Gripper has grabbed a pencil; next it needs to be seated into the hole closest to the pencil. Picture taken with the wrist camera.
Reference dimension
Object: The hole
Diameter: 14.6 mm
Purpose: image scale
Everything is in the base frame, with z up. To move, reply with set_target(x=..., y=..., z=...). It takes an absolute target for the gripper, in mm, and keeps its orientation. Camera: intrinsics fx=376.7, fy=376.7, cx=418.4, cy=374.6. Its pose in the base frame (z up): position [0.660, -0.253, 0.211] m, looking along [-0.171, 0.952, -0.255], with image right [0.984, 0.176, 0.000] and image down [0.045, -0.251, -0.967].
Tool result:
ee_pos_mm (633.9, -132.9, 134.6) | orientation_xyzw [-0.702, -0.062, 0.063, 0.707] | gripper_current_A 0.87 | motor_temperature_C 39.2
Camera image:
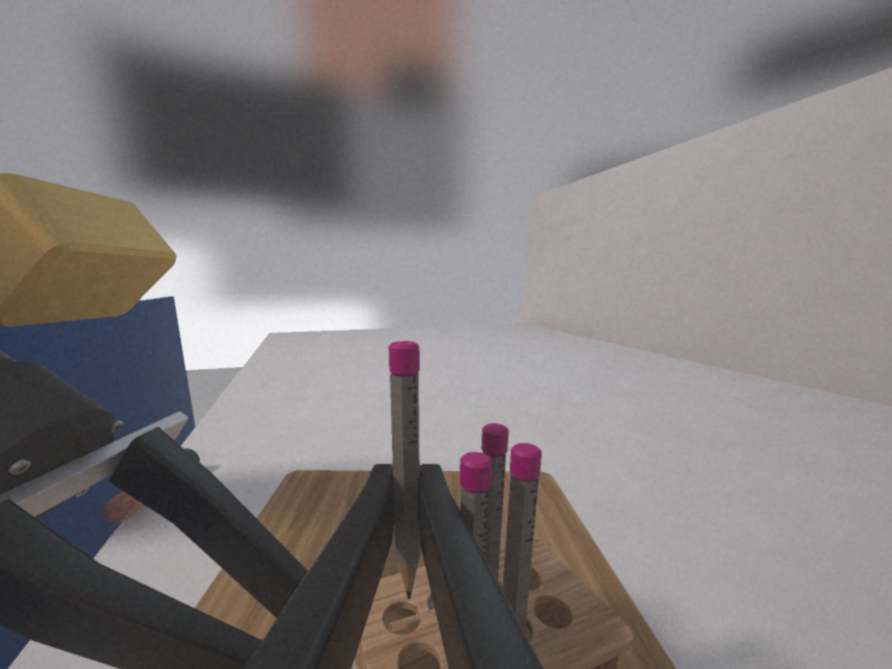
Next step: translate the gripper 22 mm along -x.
set_target(x=611.9, y=-132.9, z=134.6)
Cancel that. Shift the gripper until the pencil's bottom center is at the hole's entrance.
set_target(x=631.4, y=-133.9, z=126.7)
